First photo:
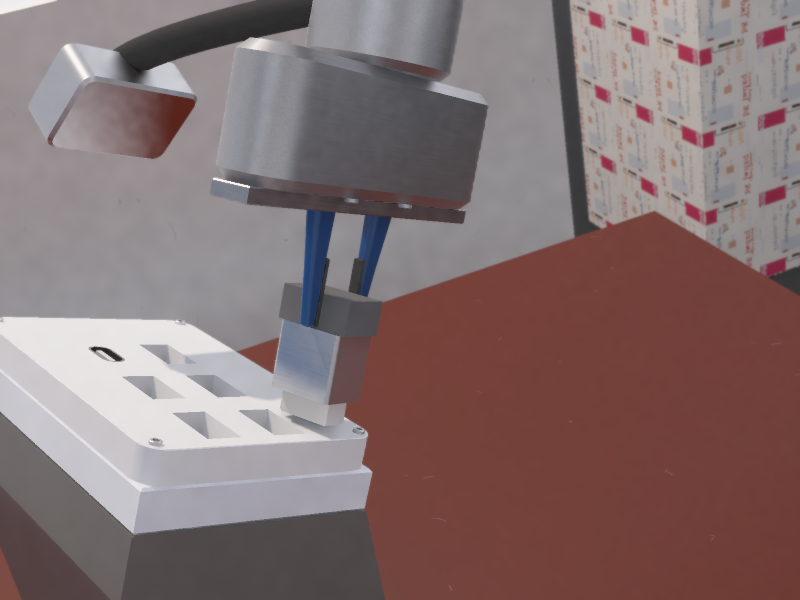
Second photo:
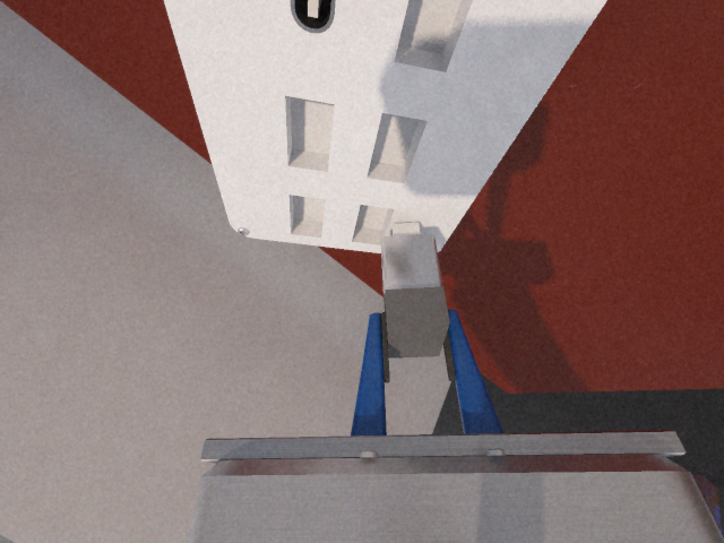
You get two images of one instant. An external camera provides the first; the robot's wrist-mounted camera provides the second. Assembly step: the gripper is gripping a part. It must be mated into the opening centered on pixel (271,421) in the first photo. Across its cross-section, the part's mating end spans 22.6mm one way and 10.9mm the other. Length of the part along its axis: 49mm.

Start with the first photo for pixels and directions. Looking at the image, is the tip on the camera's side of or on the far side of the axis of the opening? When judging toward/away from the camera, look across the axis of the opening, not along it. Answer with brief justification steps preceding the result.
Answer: The first photo: tip at (311,417), opening at (271,421)
The second photo: tip at (404,239), opening at (371,226)
Let g be the gap along the axis, d the offset away from the first photo's camera, and s the offset to the right in the first photo
s ≈ 14.3 mm
In the first photo it looks 4.5 mm out along the axis: 0.95 g + 0.31 d - 0.01 s = 4.5
In the second photo it looks 15.1 mm across the axis (right is positive): 0.75 d + 0.66 s = 15.1
Solving: g = 2.4 mm, d = 7.5 mm
Answer: Far side
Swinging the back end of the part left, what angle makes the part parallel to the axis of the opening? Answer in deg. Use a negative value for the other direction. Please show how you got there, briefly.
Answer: Tip at (311,417)
30 mm back along its center line: (324,340)
If it were straight, that would be at (326,342)
The difference has a component of 1.8 px left
At about 2.66 px/mm, that's 1.8 / 2.66 = 0.7 mm
Its back end leans asin(0.7 / 30) = 1° that way, so its tip points right
Answer: -1
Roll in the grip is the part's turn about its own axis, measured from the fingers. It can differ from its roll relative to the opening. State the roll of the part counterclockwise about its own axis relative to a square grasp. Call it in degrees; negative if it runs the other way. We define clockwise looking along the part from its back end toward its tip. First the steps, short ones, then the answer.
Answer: Across its tip, its midline runs from (289,409) to (332,425)
Square in the fingers, that would run from (289,409) to (332,425)
So it's rolled about 0°
Answer: 0
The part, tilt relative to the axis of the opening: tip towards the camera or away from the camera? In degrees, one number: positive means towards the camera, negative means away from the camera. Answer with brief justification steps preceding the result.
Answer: If it were straight, the part would be seen about 72° from end-on
It's seen about 76° from end-on
Its back end leans 76 - 72 = 4° away from the camera, so its tip points towards the camera
Answer: 4
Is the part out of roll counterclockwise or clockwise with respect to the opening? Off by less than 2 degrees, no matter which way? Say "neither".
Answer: Counterclockwise
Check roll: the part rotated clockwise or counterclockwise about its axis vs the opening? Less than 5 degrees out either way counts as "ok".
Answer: Counterclockwise
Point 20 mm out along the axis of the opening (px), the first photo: (281,371)
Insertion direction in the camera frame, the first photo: [-0.21, 0.96, 0.20]
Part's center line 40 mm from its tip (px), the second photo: (413,320)
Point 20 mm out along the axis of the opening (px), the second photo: (370,265)
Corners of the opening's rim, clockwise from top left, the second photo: (360,204), (394,209), (380,245), (351,241)
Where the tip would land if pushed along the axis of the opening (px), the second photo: (404,235)
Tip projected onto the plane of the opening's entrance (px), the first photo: (309,423)
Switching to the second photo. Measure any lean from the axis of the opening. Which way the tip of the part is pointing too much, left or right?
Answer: It points too much to the left.
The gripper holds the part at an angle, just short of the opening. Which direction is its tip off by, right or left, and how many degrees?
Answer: Left, 2 degrees
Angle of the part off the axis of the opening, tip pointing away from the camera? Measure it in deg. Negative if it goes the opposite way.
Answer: 3
